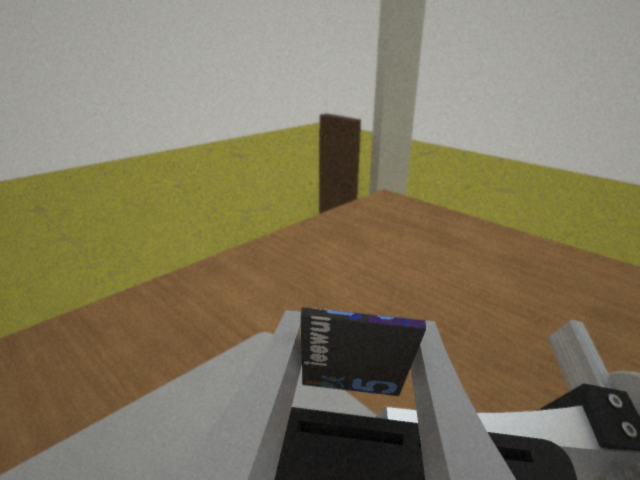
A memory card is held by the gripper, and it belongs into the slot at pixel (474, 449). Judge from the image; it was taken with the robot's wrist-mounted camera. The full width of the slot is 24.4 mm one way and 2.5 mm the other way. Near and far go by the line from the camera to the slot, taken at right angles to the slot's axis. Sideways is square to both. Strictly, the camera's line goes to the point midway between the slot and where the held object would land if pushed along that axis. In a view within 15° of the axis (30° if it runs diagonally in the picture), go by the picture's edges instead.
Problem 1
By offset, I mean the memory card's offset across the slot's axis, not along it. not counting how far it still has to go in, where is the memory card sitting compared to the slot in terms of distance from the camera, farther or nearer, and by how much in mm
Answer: farther, 3 mm

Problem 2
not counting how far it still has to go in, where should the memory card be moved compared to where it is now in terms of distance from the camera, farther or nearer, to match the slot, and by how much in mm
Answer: nearer, 3 mm

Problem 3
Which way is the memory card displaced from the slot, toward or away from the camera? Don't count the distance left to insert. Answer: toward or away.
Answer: away

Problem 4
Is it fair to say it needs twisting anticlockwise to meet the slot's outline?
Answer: No

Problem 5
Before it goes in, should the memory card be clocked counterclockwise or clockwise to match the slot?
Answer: clockwise

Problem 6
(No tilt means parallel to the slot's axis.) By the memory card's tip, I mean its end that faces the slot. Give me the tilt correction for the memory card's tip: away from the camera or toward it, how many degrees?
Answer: Toward the camera, 3.0°

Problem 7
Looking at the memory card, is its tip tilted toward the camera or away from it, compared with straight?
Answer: away

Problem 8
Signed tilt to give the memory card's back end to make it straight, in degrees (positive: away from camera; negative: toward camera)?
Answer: +3.0°

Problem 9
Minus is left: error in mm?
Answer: -31 mm

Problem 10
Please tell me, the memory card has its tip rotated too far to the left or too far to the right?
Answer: Too far to the left.

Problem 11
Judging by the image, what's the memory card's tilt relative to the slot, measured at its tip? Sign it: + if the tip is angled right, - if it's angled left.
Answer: -4.4°
